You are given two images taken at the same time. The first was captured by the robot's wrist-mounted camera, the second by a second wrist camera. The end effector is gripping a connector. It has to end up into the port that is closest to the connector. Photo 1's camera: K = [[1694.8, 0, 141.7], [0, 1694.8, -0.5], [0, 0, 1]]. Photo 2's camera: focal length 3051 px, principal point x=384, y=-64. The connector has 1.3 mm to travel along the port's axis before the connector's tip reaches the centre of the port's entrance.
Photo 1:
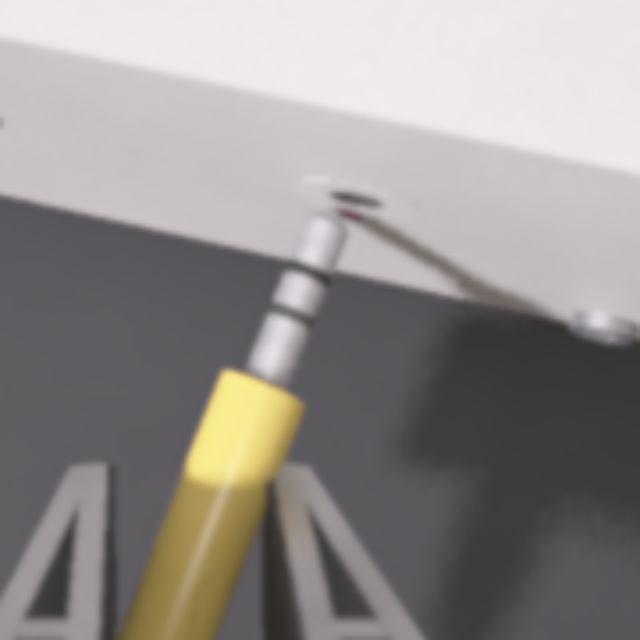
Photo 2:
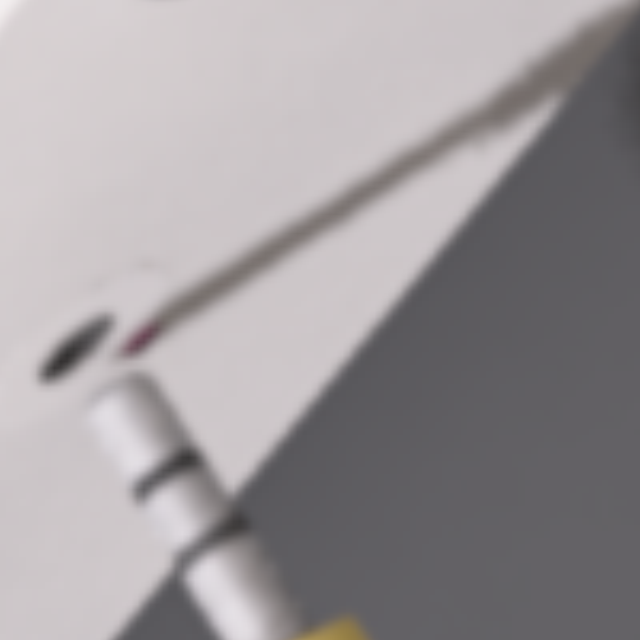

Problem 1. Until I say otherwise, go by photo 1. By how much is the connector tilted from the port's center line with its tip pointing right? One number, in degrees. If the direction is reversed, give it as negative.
10
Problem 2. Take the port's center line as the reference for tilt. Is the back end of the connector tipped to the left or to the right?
left
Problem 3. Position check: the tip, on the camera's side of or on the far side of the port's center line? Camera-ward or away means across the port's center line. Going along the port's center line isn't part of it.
Far side
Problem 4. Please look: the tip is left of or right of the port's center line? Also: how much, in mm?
2 mm left
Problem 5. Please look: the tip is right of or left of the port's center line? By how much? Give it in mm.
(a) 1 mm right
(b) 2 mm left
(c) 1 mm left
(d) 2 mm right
b
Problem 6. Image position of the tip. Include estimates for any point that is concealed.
x=330, y=219
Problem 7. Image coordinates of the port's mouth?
x=356, y=199
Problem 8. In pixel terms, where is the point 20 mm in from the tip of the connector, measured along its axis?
x=234, y=464
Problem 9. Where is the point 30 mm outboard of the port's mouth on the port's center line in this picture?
x=275, y=605
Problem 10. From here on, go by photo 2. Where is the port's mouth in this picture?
x=76, y=348
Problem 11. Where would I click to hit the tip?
x=113, y=387
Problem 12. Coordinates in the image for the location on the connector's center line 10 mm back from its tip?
x=236, y=581
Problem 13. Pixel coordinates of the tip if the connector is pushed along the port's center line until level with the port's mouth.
x=94, y=366
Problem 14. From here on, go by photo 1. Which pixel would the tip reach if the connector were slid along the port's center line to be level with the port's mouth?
x=333, y=203
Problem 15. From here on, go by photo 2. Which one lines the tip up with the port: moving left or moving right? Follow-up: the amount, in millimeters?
0 mm
